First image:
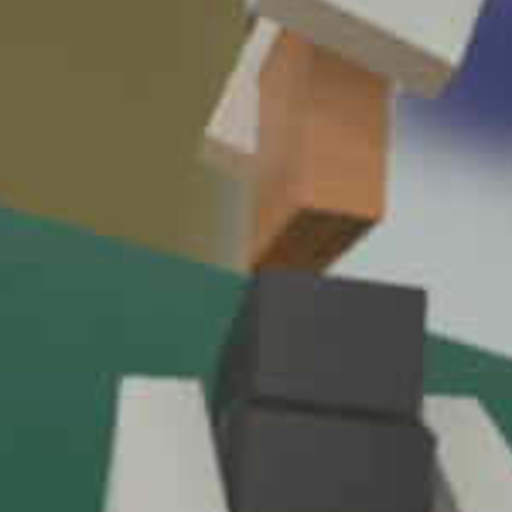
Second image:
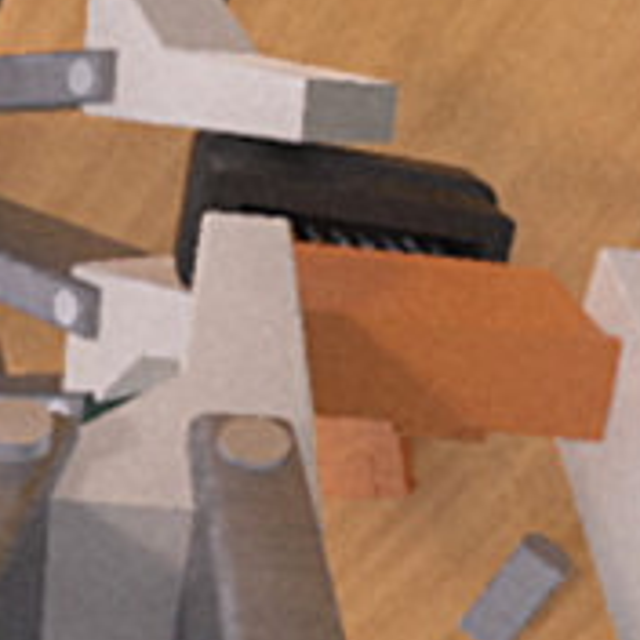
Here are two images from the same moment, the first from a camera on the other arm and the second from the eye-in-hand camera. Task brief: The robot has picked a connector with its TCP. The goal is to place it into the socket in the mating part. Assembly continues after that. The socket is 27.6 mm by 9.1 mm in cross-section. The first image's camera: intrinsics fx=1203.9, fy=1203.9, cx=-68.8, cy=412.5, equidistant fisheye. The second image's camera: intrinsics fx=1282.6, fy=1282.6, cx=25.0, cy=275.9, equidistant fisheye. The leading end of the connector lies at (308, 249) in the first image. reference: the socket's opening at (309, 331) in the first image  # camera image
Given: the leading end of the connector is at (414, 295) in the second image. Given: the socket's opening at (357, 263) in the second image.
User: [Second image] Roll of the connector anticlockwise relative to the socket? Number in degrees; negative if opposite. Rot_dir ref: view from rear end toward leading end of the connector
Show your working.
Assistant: Across its leading end, its midline runs from (284, 281) to (541, 308)
Matched to the socket, that would run from (286, 271) to (539, 318)
So it's rolled about 4° anticlockwise
Final answer: 4
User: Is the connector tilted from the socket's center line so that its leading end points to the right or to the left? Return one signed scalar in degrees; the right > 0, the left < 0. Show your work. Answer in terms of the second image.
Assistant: Leading end at (414, 295)
20 mm back along its center line: (442, 355)
If it were straight, that would be at (461, 358)
The difference has a component of 19.3 px to the left
At about 10.94 px/mm, that's 19.3 / 10.94 = 1.8 mm
Its rear end leans asin(1.8 / 20) = 5° that way, so its leading end points to the right
Final answer: 5
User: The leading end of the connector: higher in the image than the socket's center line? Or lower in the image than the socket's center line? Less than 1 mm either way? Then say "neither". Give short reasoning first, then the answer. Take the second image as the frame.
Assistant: Leading end at (414, 295), socket at (357, 263)
Gap along the axis ≈ 10.3 mm
Pushed straight in, it lands at (395, 269)
Its miss has a component of 5.2 px toward the bottom of the picture
Scale that way ≈ 8.9 px/mm
Offset = 5.2 / 8.9 = 0.6 mm
Final answer: neither
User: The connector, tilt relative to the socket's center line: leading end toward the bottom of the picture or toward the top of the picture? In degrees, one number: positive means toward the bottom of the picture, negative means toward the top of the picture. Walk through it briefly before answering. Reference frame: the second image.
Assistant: Leading end at (414, 295)
20 mm back along its center line: (442, 355)
If it were straight, that would be at (461, 358)
The difference has a component of 2.1 px toward the top of the picture
At about 10.97 px/mm, that's 2.1 / 10.97 = 0.2 mm
Its rear end leans asin(0.2 / 20) = 1° that way, so its leading end points toward the bottom of the picture
Final answer: 1
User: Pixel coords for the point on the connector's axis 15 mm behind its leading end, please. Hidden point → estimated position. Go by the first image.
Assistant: (316, 117)
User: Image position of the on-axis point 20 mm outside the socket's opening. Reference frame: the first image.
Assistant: (319, 148)
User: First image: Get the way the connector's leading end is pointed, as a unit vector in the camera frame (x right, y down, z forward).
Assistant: [-0.14, 0.98, -0.10]
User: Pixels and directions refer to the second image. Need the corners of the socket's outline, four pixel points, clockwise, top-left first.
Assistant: (241, 202), (484, 243), (466, 321), (226, 283)
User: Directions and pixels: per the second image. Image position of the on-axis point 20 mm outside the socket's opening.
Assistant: (392, 316)
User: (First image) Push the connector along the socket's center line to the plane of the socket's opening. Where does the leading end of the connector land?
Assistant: (301, 343)
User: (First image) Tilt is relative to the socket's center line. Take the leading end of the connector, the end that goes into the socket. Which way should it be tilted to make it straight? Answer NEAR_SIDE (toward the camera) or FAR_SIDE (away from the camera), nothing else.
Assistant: NEAR_SIDE
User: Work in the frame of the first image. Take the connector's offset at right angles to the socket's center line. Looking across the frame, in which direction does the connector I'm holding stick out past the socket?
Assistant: To the left.
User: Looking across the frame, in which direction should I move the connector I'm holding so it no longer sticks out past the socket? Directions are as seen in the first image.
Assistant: To the right.
